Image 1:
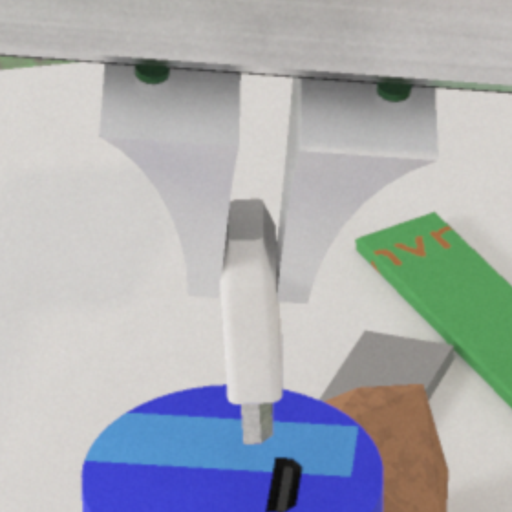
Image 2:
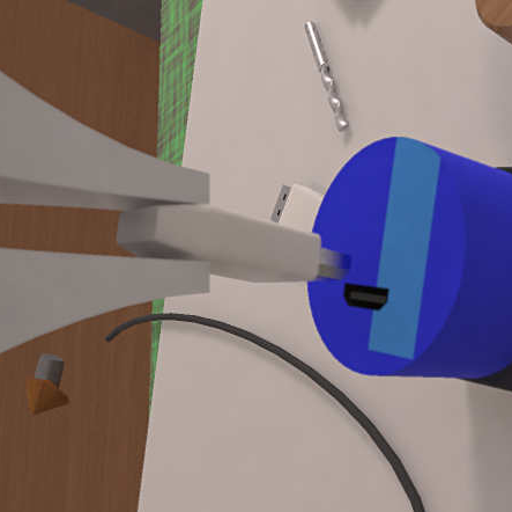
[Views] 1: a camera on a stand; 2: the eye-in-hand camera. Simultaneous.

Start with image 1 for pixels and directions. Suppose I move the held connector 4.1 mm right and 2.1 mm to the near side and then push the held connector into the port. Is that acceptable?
Not yet. Swing the held connector's tail end 2.9° right and 2.9° to the near side, pivoting on its leading end. Roll it 6.0° clockwise, as seen from its tail end. Then make that move, and guide it straight in.
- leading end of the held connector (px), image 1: [258, 419]
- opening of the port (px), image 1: [284, 485]
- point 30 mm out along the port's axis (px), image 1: [285, 330]
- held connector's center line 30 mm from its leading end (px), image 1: [248, 255]
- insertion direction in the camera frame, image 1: [-0.05, 0.84, 0.54]
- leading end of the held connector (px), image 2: [326, 269]
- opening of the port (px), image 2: [364, 297]
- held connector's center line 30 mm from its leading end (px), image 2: [176, 234]
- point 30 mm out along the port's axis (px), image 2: [227, 279]
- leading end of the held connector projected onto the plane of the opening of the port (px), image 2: [373, 276]
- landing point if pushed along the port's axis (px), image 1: [259, 477]
